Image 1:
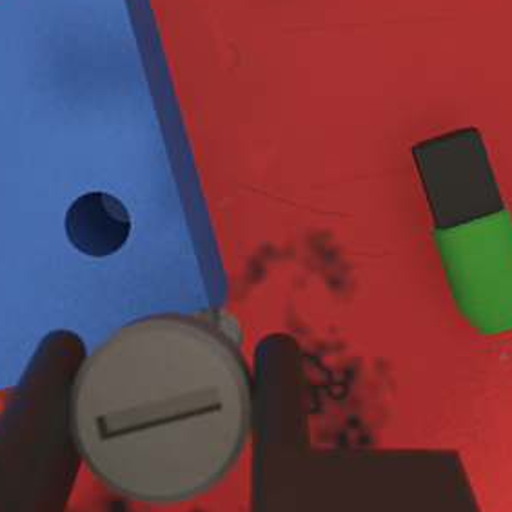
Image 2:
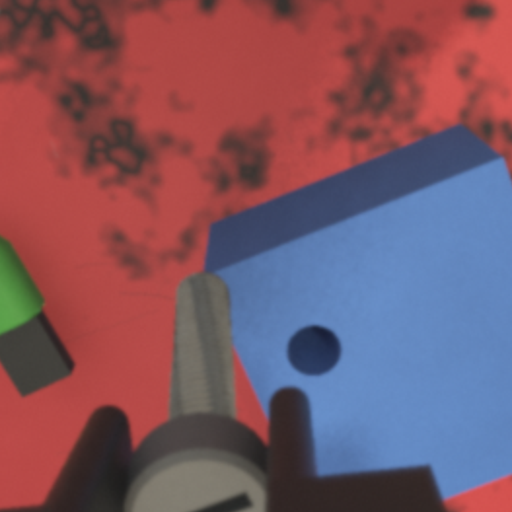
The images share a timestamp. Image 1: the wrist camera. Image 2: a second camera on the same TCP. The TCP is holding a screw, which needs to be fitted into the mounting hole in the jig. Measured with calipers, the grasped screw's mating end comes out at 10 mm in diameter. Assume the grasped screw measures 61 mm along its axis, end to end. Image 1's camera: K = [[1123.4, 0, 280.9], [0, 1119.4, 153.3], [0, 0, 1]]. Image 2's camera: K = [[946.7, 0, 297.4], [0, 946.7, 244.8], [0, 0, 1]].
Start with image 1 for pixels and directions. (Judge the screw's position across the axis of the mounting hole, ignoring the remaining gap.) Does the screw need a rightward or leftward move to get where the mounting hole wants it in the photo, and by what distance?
Leftward, 19 mm
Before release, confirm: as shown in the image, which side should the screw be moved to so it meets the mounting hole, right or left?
Left
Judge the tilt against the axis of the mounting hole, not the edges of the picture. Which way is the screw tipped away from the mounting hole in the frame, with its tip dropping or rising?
dropping
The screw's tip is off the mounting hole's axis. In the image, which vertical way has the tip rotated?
Down
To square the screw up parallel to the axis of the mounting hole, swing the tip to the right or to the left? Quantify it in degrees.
Left, 1°
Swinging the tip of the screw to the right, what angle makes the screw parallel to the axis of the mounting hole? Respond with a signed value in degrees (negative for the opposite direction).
-1
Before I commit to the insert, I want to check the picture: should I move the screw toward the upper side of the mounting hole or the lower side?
Move it toward the upper side in the picture.
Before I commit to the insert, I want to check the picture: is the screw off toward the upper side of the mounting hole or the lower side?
It's off toward the lower side in the picture.
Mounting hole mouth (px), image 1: [97, 224]
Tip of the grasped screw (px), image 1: [211, 337]
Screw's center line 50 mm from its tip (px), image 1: [171, 394]
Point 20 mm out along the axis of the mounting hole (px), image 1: [74, 245]
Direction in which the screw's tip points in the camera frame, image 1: [0.03, 0.04, 1.00]
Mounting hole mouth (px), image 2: [314, 350]
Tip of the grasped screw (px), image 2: [203, 294]
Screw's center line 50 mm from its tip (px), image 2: [201, 463]
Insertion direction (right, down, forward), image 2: [-0.05, -0.29, 0.96]
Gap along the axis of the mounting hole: 7 mm
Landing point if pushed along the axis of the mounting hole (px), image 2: [204, 281]
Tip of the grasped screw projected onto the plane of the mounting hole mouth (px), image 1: [214, 326]
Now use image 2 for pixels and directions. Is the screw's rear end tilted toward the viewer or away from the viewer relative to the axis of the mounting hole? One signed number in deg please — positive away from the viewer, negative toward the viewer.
7
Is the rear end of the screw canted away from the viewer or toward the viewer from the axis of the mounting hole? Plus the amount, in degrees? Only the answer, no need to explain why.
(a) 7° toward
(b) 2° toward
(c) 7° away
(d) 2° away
c
